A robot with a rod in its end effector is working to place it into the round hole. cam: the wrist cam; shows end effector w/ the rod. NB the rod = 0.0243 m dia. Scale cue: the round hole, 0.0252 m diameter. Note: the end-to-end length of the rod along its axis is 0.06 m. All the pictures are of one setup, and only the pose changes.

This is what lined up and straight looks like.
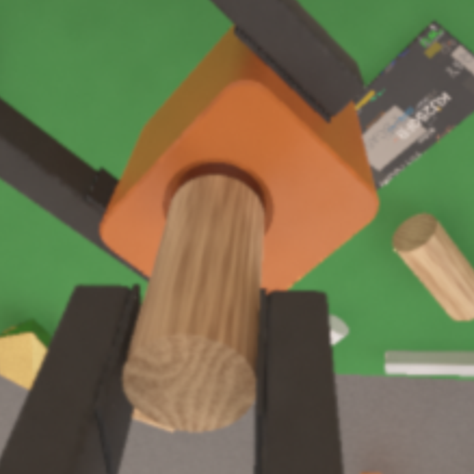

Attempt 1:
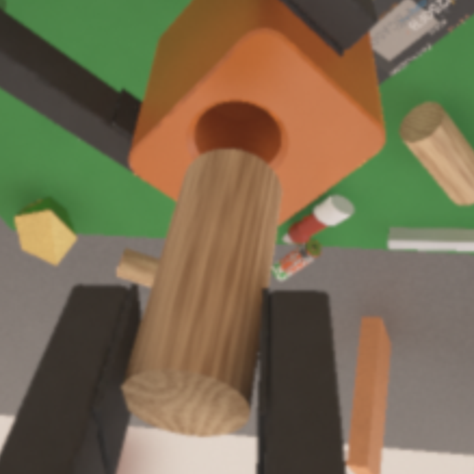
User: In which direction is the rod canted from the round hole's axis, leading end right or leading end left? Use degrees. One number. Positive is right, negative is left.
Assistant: +5
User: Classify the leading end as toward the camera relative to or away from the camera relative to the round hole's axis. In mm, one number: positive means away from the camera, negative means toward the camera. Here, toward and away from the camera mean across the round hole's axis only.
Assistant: -8
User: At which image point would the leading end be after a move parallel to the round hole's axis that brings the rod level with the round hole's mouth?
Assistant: (238, 117)
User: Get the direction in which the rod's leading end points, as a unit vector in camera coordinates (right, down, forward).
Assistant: [0.13, -0.76, 0.63]

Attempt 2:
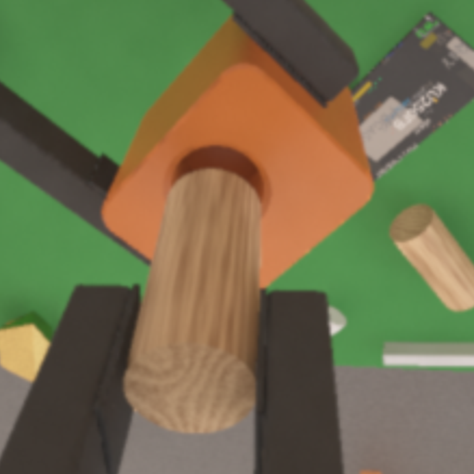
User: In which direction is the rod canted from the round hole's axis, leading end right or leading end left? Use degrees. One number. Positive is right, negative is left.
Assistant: -1
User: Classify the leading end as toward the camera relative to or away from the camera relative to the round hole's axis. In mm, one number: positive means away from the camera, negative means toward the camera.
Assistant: 0
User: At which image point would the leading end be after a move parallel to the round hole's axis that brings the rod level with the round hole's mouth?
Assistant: (217, 190)
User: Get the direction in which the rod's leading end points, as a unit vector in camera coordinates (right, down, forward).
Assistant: [0.02, -0.63, 0.77]

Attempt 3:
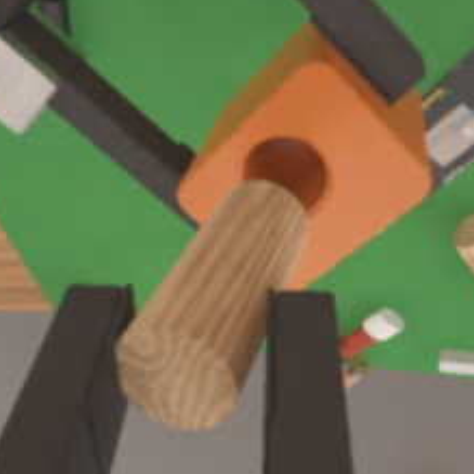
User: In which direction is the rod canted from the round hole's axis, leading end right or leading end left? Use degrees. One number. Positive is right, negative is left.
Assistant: +7
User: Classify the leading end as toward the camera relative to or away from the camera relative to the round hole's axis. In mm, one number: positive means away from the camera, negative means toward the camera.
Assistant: 0
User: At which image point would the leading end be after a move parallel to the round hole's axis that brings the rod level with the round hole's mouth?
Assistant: (276, 176)
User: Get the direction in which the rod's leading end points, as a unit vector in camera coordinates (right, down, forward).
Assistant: [0.28, -0.55, 0.79]

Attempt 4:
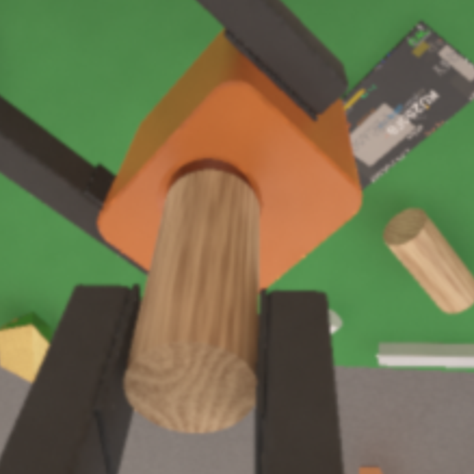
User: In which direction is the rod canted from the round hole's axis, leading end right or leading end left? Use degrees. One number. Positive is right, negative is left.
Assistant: -2
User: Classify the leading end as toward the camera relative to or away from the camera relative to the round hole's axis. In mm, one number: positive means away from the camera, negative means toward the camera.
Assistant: -5
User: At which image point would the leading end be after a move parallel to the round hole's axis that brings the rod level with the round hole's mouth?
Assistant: (216, 188)
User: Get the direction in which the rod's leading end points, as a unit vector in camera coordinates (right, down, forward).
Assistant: [0.01, -0.63, 0.78]
